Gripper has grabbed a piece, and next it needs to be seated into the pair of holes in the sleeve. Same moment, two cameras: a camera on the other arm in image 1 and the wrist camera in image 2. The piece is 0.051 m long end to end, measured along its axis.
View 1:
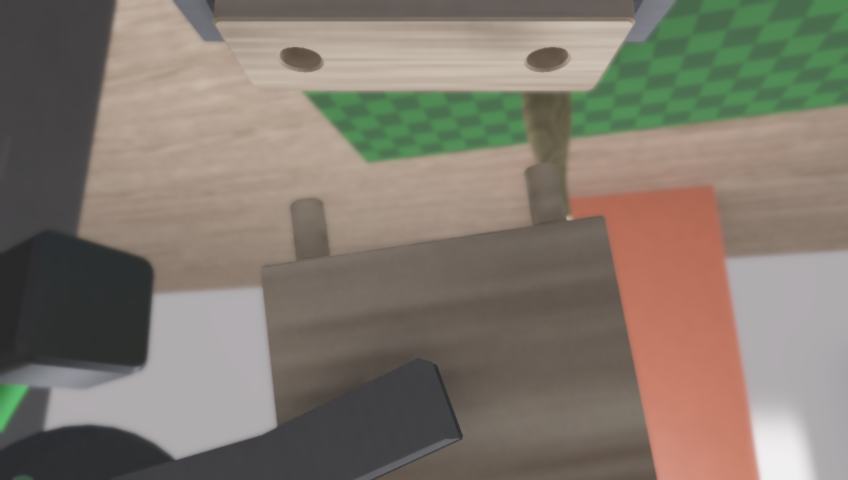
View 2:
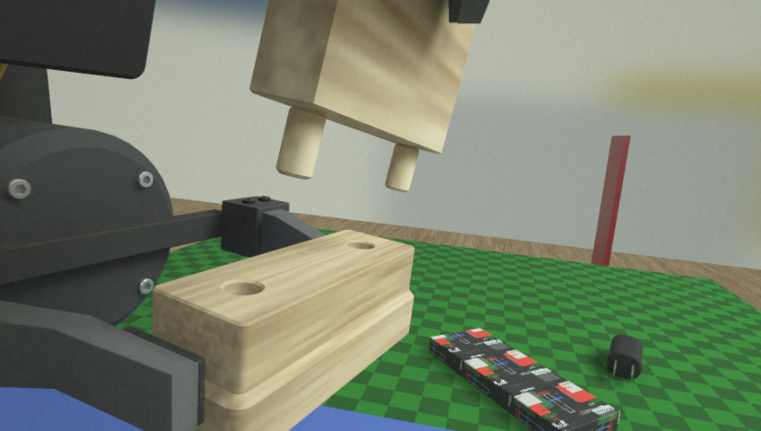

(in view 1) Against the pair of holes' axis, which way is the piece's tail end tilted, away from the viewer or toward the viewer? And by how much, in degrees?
away, 4.1°
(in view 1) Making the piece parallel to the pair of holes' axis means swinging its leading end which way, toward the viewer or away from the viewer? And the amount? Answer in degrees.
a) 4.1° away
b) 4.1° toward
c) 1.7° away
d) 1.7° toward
a
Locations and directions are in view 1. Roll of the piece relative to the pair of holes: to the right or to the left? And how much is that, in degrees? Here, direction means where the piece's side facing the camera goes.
left, 1.0°
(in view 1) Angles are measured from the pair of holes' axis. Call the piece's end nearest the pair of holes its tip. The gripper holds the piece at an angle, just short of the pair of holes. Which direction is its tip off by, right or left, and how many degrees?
Left, 8.5 degrees
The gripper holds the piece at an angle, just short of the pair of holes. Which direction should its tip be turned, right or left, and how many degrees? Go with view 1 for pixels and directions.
Right, 8.5 degrees
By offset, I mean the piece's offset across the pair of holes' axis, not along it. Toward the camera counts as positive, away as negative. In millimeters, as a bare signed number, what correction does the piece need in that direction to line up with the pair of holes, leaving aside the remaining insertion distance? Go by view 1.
8
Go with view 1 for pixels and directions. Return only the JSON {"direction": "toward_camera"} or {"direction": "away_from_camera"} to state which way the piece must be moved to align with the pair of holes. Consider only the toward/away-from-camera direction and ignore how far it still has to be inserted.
{"direction": "toward_camera"}
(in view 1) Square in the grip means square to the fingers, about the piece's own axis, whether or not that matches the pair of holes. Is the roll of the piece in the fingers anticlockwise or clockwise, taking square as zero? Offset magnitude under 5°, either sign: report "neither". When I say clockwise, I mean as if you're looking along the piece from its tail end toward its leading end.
clockwise
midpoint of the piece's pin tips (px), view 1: (423, 183)
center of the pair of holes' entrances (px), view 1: (423, 60)
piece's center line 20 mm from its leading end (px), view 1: (441, 304)
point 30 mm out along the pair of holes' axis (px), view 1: (423, 247)
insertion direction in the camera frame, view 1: [0.00, -0.98, 0.22]
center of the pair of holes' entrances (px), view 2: (311, 262)
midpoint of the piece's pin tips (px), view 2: (354, 184)
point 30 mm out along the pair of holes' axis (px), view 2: (325, 113)
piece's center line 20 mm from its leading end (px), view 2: (380, 79)
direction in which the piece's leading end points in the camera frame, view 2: [-0.25, 0.96, 0.11]
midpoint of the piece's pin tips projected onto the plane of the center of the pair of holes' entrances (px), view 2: (344, 272)
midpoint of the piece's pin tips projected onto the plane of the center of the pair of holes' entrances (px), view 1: (423, 86)
